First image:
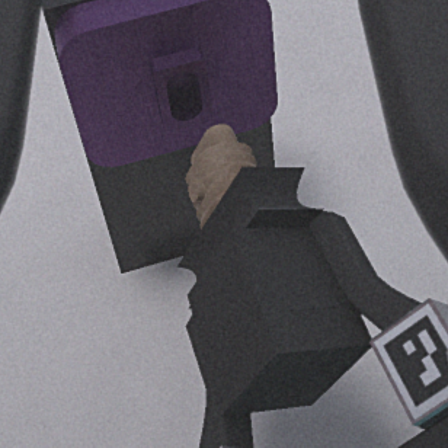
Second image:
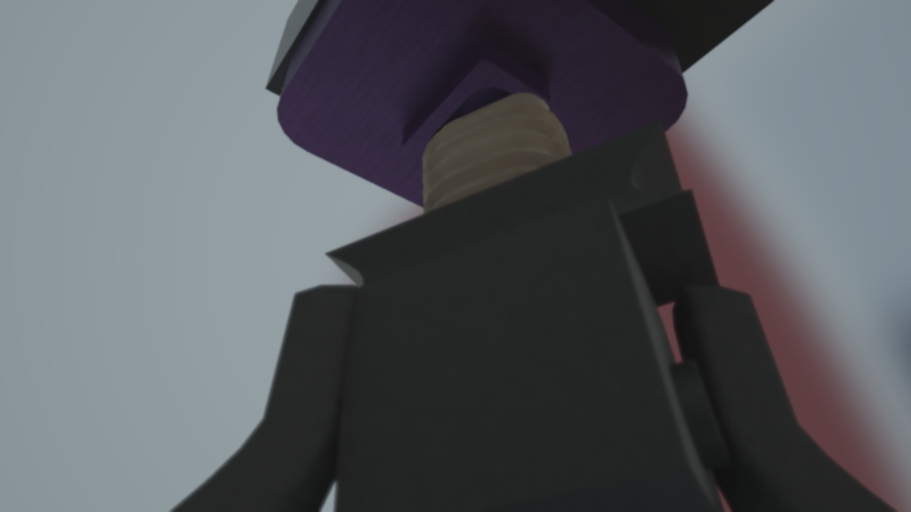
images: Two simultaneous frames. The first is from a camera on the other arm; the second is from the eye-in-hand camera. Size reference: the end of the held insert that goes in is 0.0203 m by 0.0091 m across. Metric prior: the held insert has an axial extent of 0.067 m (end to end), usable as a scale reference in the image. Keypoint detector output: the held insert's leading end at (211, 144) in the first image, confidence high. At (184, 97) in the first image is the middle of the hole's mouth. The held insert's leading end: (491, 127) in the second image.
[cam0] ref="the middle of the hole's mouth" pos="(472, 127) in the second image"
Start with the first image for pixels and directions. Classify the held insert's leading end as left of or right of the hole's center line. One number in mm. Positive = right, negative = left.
2.5

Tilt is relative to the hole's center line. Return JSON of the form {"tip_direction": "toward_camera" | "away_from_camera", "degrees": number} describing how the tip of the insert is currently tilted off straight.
{"tip_direction": "toward_camera", "degrees": 6}

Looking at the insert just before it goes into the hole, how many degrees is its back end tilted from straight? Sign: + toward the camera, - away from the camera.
-6°

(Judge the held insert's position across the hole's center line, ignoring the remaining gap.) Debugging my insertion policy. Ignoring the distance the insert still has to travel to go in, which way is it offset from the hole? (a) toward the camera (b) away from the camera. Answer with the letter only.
b

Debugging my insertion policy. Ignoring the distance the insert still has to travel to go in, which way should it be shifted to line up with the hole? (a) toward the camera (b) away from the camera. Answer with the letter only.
a

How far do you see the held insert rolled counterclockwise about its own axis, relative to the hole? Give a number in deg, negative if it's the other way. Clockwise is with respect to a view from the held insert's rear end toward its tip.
-27

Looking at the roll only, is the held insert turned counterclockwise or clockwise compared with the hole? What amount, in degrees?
clockwise, 27°

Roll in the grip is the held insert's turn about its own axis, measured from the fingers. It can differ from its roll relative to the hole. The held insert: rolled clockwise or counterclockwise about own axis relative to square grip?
counterclockwise
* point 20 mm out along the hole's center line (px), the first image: (202, 145)
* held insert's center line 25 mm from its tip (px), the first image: (237, 218)
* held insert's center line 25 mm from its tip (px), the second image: (505, 235)
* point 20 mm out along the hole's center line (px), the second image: (472, 205)
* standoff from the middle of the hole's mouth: 11.8 mm
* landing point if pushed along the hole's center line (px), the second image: (490, 83)
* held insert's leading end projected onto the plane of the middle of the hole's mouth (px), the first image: (200, 116)

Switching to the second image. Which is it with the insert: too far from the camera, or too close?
Too close to the camera, 10.6 mm.

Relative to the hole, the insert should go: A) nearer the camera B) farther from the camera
B

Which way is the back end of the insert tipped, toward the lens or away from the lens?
Toward the lens

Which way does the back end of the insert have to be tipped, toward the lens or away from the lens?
Away from the lens
